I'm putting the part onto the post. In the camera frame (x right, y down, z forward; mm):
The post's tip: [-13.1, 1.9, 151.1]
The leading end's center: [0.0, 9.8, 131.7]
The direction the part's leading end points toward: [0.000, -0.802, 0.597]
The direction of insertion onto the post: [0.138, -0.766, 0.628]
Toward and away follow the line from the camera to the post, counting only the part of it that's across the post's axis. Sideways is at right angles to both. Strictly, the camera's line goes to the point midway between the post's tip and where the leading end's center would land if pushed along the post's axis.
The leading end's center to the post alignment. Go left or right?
left

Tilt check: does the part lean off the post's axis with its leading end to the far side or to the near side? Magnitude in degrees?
1.4° to the near side

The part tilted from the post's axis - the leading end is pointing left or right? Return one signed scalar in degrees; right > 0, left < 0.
-8.3

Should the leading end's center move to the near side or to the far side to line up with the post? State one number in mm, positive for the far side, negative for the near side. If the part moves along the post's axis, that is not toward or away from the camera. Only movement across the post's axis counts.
12.3
